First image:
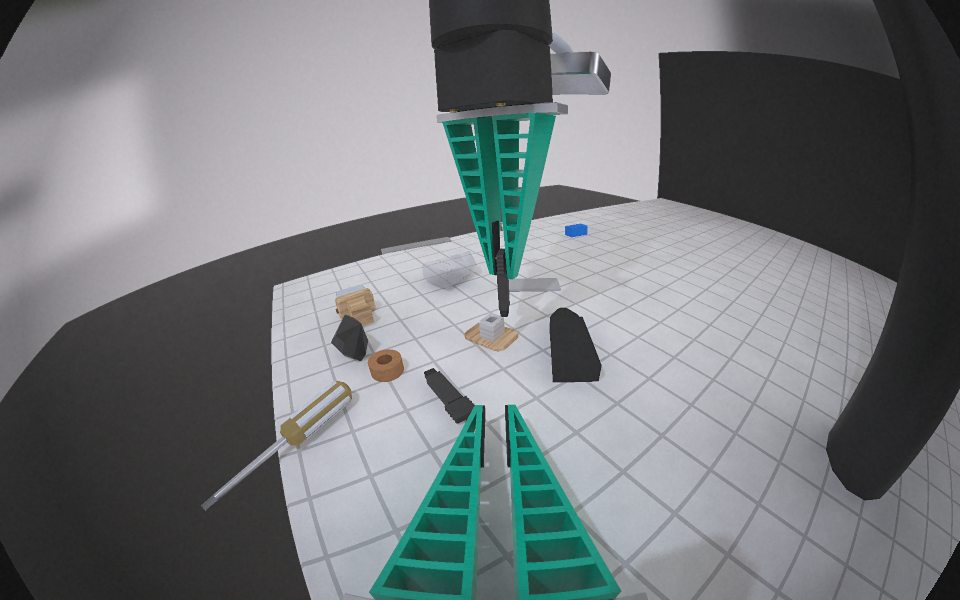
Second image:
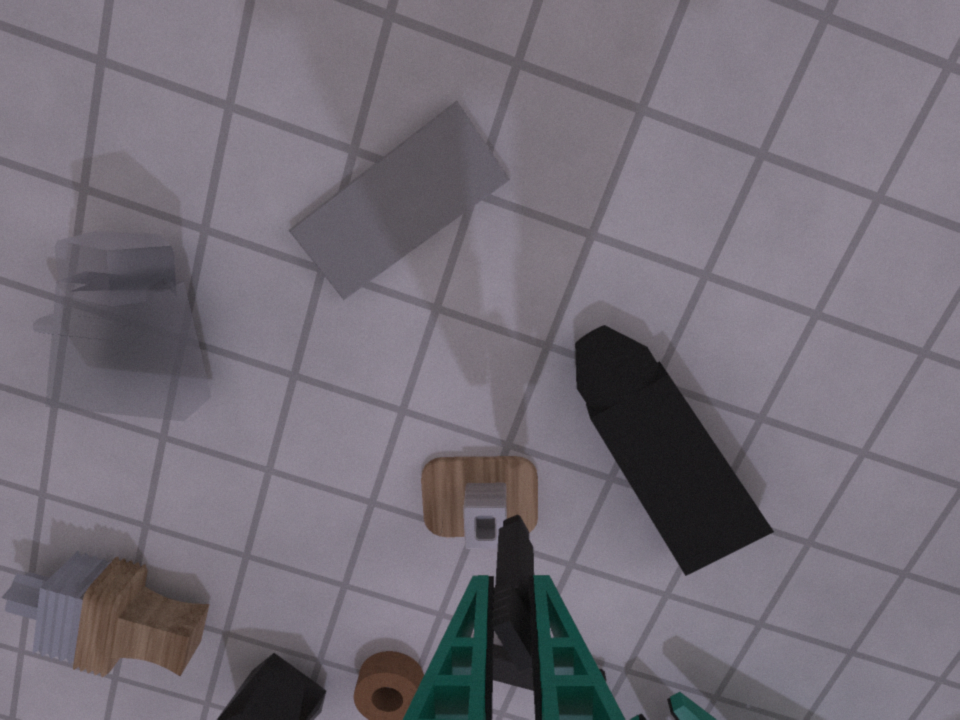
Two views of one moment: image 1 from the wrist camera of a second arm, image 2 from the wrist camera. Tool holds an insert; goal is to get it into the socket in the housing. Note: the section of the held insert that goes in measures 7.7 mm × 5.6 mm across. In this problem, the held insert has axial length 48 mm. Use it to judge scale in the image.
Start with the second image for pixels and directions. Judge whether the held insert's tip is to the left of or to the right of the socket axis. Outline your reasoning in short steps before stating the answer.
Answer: Tip at (516, 526), socket at (485, 528)
Gap along the axis ≈ 5.0 mm
Pushed straight in, it lands at (516, 517)
Its miss has a component of 30.5 px to the right
Scale that way ≈ 3.32 px/mm
Offset = 30.5 / 3.32 = 9.2 mm
So: Right

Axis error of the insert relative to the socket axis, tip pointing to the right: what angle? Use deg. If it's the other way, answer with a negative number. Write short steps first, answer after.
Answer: Tip at (516, 526)
30 mm back along its center line: (515, 594)
If it were straight, that would be at (518, 594)
The difference has a component of 3.4 px to the left
At about 3.99 px/mm, that's 3.4 / 3.99 = 0.9 mm
Its tail end leans asin(0.9 / 30) = 2° that way, so its tip points to the right
So: +2

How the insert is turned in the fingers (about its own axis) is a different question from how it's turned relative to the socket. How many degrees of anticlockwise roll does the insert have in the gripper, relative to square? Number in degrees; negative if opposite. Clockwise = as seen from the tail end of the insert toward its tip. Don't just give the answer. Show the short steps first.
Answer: Across its tip, its midline runs from (507, 530) to (524, 523)
Square in the fingers, that would run from (506, 526) to (525, 526)
So it's rolled about 25° anticlockwise
So: +25

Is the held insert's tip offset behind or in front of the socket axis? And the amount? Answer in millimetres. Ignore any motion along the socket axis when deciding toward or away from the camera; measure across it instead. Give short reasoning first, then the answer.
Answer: The second image: tip at (516, 526), socket at (485, 528)
The first image: tip at (504, 314), socket at (491, 319)
Let g be the gap along the axis, d the offset away from the second image's camera, and s the offset to the right in the second image
s ≈ 9.2 mm
In the second image it looks -0.9 mm out along the axis: 0.55 g + 0.83 d - 0.03 s = -0.9
In the first image it looks 2.9 mm out along the axis: 0.86 g - 0.4 d - 0.32 s = 2.9
Solving: g = 4.9 mm, d = -4.0 mm
So: In front, 4.0 mm

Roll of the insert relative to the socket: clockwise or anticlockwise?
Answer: Anticlockwise

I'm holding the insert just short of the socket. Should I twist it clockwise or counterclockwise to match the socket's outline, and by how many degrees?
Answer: Clockwise, 25 degrees.

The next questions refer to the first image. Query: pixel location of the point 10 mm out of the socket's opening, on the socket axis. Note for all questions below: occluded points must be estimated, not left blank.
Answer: (491, 307)

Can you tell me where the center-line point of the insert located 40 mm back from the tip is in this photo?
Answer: (501, 262)

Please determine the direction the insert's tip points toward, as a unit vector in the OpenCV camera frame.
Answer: [0.08, 0.89, 0.44]

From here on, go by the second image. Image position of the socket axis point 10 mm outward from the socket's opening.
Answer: (484, 548)

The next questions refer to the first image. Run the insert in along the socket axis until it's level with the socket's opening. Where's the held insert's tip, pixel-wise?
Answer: (504, 320)

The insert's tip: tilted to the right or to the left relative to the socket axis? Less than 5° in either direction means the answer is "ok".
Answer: ok

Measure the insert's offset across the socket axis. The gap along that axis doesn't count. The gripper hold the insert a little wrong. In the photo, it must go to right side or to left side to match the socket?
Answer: Left side

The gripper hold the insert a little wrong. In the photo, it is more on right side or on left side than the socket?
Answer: Right side
